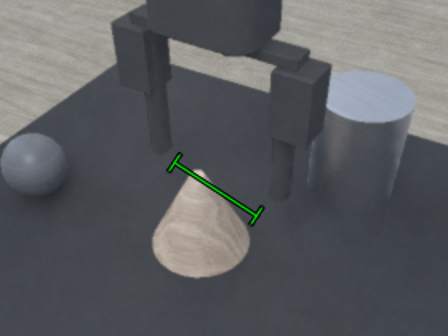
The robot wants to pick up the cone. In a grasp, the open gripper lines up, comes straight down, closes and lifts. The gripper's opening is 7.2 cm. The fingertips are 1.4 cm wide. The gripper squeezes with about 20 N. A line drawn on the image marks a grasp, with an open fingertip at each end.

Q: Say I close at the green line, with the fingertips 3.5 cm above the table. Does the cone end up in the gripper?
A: No.
